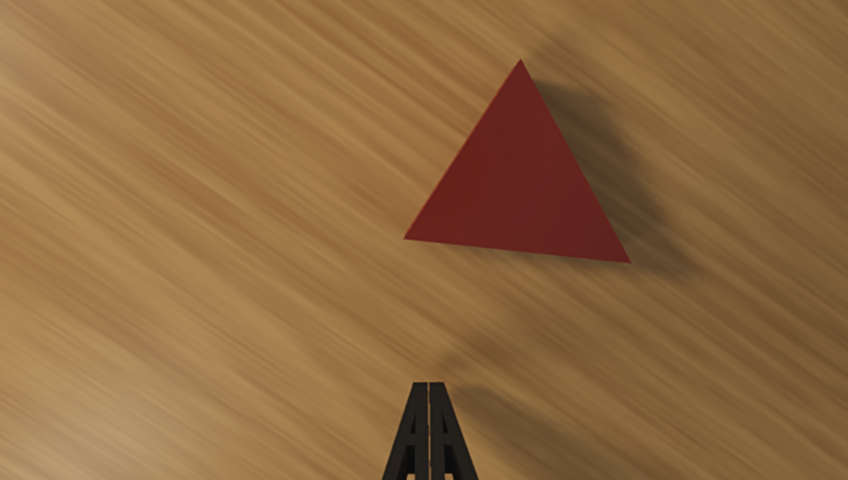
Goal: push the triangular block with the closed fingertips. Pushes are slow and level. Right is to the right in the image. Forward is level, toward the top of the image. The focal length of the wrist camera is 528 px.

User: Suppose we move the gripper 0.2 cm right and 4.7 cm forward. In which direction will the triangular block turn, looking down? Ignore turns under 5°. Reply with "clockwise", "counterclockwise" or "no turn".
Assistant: clockwise

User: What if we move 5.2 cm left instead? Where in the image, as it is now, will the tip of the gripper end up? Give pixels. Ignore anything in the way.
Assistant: (218, 388)

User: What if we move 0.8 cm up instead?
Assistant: (428, 402)

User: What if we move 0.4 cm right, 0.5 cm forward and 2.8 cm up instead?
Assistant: (447, 420)
